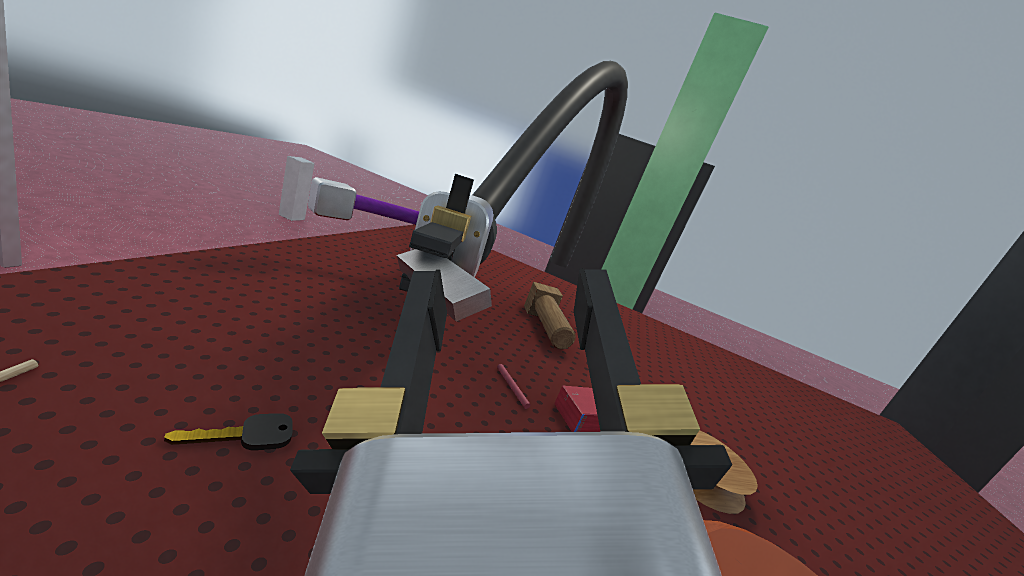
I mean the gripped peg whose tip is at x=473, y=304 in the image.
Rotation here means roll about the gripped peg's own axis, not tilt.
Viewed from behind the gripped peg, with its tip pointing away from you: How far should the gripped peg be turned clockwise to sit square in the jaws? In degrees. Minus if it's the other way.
-25.6

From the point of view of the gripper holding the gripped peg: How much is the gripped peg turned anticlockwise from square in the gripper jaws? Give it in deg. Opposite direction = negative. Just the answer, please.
-25.6

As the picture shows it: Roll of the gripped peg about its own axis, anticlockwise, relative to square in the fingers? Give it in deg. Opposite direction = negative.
+25.6
